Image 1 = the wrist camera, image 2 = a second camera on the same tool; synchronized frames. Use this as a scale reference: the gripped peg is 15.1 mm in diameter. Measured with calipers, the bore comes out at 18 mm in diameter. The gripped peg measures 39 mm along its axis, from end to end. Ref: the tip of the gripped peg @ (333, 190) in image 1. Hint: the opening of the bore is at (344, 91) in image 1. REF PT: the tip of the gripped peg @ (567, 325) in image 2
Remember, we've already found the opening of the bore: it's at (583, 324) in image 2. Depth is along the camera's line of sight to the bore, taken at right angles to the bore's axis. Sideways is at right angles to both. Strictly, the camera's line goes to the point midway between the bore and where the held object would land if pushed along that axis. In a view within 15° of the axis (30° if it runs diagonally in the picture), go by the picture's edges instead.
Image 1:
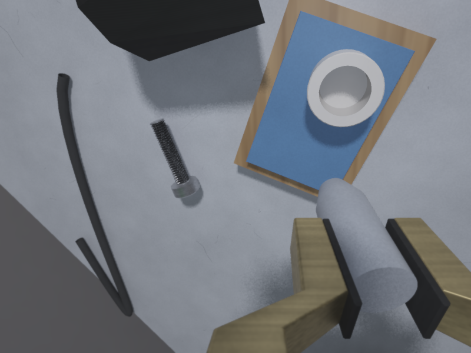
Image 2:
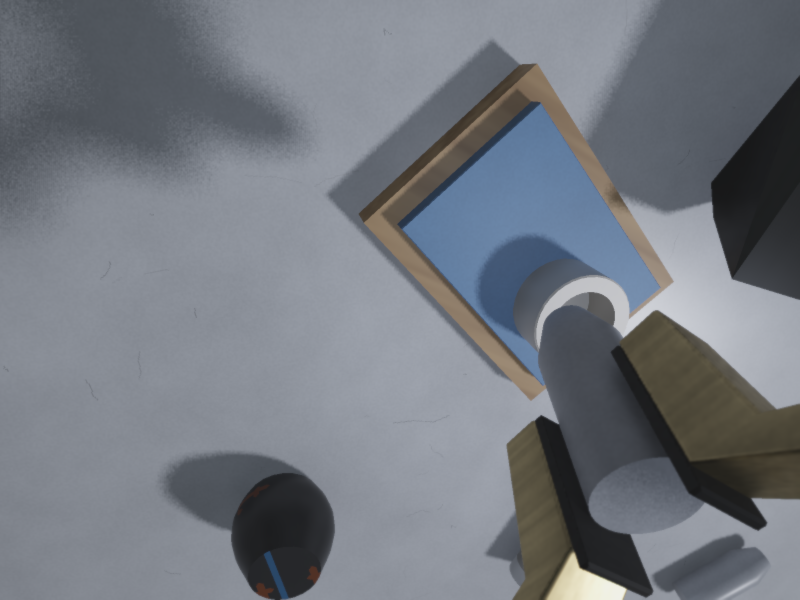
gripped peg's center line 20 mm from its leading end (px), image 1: (353, 232)
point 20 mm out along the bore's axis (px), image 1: (348, 104)
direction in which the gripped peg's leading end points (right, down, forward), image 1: [0.00, -0.53, 0.85]
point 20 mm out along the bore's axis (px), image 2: (630, 362)
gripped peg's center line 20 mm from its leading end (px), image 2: (601, 397)
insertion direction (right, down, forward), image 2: [-0.21, -0.38, 0.90]
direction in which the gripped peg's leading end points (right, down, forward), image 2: [0.00, -0.53, 0.85]
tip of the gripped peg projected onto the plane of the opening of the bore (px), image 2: (509, 276)
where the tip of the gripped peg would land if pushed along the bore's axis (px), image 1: (331, 157)
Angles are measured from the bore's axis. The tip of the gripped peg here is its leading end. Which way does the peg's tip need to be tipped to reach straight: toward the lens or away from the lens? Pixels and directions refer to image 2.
Toward the lens, by 3.6°.
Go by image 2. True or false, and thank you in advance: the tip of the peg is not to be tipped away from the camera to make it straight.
True
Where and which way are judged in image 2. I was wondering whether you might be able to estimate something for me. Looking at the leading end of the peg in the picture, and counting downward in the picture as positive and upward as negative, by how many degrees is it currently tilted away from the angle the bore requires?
-14.8°
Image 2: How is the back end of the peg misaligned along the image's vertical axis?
Tilted down
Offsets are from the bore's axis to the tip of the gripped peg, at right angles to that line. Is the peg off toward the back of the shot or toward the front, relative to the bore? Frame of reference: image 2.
Toward the front
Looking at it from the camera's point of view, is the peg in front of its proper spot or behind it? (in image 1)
behind
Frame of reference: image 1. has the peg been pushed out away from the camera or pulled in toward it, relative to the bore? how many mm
pushed out away from the camera, 24.8 mm
